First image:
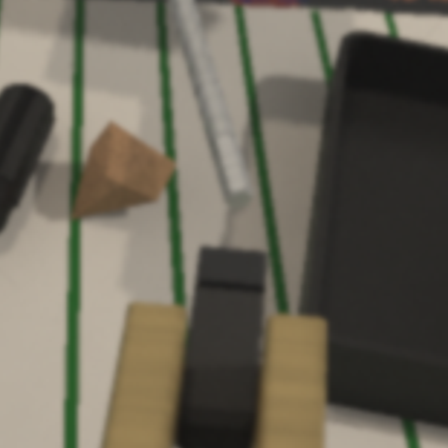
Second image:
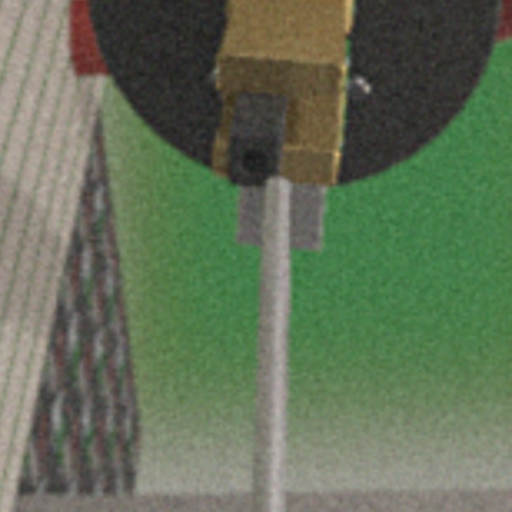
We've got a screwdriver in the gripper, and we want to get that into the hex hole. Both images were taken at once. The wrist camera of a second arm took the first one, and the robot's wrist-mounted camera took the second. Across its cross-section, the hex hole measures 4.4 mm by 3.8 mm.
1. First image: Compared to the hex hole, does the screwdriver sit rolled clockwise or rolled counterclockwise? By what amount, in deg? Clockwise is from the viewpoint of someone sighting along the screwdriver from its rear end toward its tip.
Can't tell exactly from this view: somewhere between 29 degrees clockwise and 1 degree counterclockwise. A closer look or another angle would help.

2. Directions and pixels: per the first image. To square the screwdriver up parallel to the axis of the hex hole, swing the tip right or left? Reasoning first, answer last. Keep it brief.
Tip at [239, 200]
30 mm back along its center line: [194, 46]
If it were straight, that would be at [254, 54]
The difference has a component of 60.1 px left
At about 6.72 px/mm, that's 60.1 / 6.72 = 8.9 mm
Its rear end leans asin(8.9 / 30) = 17° that way, so its tip points right
=> left

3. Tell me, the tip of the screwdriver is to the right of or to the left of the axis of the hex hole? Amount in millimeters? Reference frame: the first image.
right, 0.1 mm

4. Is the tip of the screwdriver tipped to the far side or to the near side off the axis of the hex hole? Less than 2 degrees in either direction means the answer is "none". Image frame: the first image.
far side

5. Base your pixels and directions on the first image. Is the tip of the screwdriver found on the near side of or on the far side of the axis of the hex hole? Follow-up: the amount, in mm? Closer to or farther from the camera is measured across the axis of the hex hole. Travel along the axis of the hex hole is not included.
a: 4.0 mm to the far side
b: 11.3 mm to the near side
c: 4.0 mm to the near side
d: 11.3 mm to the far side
c

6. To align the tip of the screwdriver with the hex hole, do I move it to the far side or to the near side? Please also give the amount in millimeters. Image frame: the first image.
far side, 4.0 mm
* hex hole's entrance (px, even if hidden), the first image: [231, 268]
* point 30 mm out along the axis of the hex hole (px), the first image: [248, 108]
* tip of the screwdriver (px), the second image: [277, 185]
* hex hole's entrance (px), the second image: [253, 162]
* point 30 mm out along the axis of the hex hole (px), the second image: [238, 253]
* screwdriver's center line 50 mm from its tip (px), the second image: [269, 461]
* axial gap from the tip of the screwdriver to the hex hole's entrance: 7.7 mm
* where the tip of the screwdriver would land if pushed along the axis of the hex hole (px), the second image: [280, 163]
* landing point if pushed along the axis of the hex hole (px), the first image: [235, 245]

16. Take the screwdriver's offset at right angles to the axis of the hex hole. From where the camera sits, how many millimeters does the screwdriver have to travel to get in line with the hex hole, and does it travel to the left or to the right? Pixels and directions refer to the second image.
4.0 mm, to the left

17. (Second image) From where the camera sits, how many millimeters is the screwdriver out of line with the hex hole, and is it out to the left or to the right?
4.0 mm, to the right
